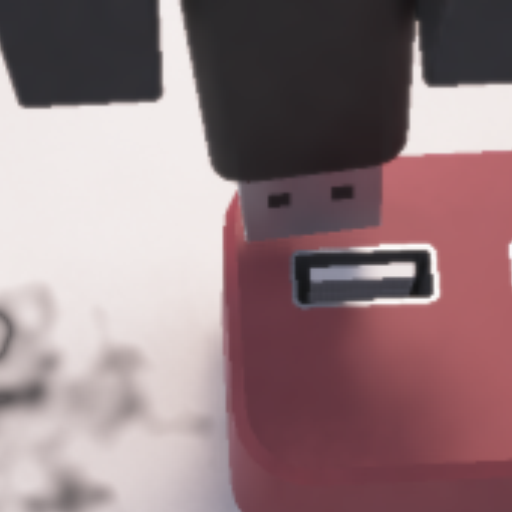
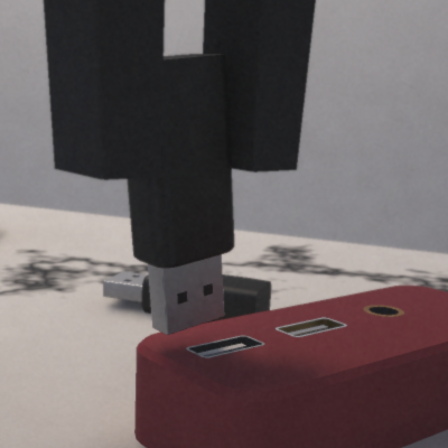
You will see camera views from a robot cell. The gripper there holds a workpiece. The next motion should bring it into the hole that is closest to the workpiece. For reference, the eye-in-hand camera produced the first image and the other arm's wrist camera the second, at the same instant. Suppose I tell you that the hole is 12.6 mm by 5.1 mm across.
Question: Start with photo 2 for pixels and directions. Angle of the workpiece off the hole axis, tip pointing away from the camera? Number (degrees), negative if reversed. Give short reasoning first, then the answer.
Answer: If it were straight, the workpiece would be seen about 72° from end-on
It's seen about 68° from end-on
Its top leans 72 - 68 = 4° closer to the camera, so its tip points farther from the camera
So: 4
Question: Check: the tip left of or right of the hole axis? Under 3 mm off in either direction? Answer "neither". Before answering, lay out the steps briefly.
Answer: Tip at [189, 322], hole at [226, 346]
Gap along the axis ≈ 3.9 mm
Pushed straight in, it lands at [188, 344]
Its miss has a component of 37.8 px left
Scale that way ≈ 5.94 px/mm
Offset = 37.8 / 5.94 = 6.4 mm
So: left
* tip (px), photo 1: [311, 213]
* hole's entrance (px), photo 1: [364, 276]
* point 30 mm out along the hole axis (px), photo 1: [421, 23]
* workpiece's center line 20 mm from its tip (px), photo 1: [301, 47]
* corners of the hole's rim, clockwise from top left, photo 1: [294, 254], [430, 248], [435, 297], [297, 304]
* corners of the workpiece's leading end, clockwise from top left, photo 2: [151, 328], [208, 310], [225, 316], [167, 336]
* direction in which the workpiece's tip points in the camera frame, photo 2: [0.05, 0.95, 0.32]
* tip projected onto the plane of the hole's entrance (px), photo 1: [308, 239]
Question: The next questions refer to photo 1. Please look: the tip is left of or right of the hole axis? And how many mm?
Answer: left, 5.7 mm
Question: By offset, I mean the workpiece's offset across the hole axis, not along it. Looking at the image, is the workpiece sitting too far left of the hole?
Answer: Yes
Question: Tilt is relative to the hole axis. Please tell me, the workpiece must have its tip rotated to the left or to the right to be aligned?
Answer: To the left.
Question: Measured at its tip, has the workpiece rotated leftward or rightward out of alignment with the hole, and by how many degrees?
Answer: Rightward, 7°
